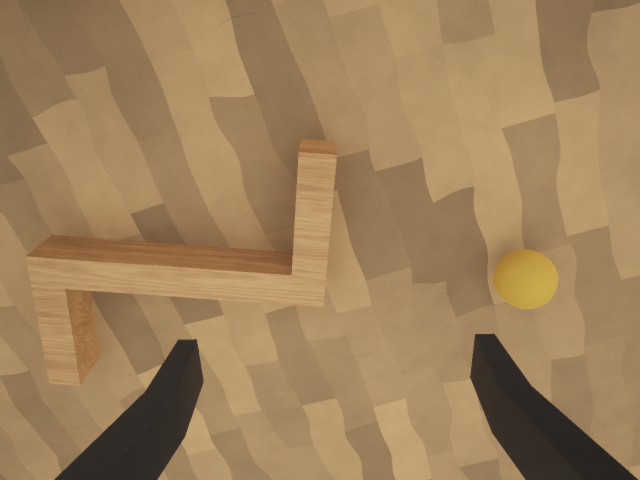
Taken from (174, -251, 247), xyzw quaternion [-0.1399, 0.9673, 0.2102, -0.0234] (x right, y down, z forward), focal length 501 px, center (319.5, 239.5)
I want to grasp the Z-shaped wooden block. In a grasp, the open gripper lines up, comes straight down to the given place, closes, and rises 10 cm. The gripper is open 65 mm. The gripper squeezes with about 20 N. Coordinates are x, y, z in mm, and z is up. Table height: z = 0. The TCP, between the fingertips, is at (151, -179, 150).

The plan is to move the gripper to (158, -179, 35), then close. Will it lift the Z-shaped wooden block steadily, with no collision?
No
